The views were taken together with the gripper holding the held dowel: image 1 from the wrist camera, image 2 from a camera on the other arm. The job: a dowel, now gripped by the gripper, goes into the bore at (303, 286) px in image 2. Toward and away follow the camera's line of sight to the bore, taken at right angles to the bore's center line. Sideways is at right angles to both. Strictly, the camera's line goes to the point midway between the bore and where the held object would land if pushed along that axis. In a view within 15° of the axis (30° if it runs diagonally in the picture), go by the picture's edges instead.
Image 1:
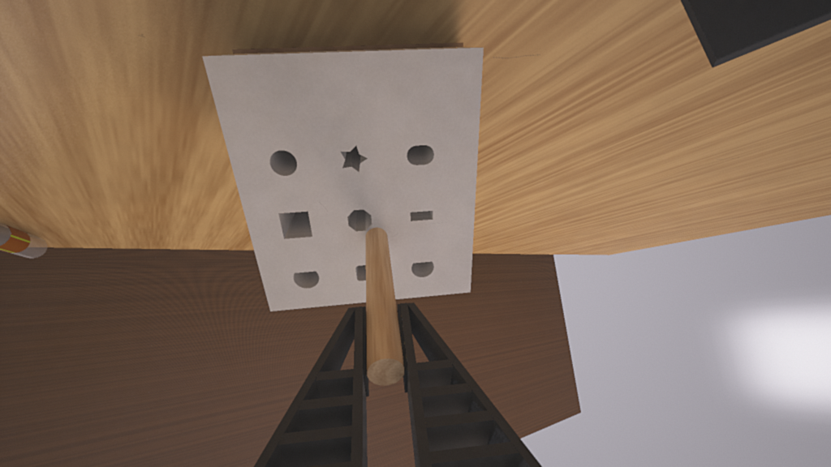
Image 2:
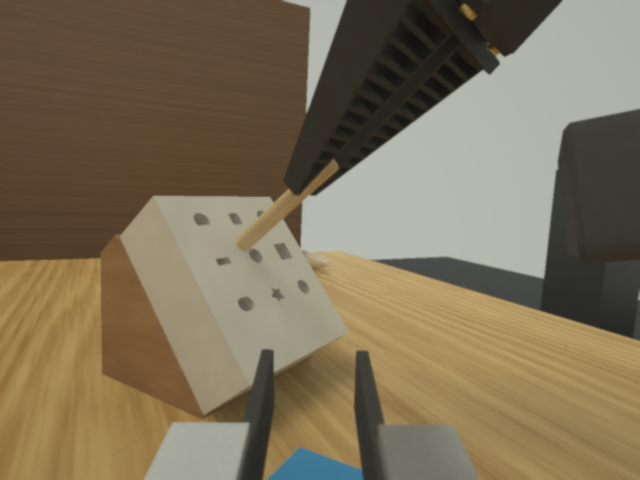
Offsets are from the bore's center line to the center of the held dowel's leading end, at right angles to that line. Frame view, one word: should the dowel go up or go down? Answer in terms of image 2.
down

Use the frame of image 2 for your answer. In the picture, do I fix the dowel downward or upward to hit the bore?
Fix it downward in the picture.

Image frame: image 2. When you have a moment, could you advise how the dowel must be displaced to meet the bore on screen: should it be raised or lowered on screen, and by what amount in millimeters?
Lowered, 33.6 mm

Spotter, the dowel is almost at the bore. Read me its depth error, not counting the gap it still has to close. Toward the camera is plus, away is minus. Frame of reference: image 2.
+16.4 mm

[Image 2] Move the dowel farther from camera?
Yes

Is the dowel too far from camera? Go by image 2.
No
